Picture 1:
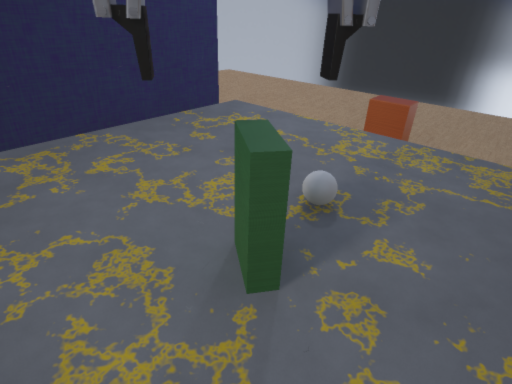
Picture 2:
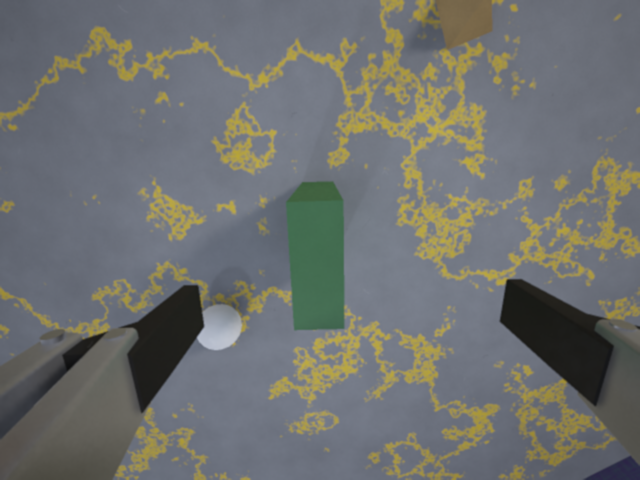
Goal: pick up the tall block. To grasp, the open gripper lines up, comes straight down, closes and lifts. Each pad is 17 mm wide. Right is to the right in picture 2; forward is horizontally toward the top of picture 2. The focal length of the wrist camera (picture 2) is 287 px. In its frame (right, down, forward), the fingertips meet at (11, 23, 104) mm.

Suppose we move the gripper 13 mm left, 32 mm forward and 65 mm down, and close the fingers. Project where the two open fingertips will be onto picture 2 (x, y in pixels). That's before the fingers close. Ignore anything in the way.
(218, 196) and (416, 191)

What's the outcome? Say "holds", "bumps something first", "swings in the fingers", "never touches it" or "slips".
holds

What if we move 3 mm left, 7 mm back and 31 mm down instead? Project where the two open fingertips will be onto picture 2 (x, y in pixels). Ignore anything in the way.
(222, 286) and (452, 281)

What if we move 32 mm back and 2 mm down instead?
(212, 376) and (485, 371)

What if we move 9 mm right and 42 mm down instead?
(253, 265) and (470, 261)

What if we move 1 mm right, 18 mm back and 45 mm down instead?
(240, 294) and (446, 290)

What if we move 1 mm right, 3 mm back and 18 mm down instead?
(221, 292) and (478, 287)

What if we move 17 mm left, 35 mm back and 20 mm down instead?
(190, 352) and (425, 348)

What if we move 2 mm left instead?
(195, 306) and (496, 301)
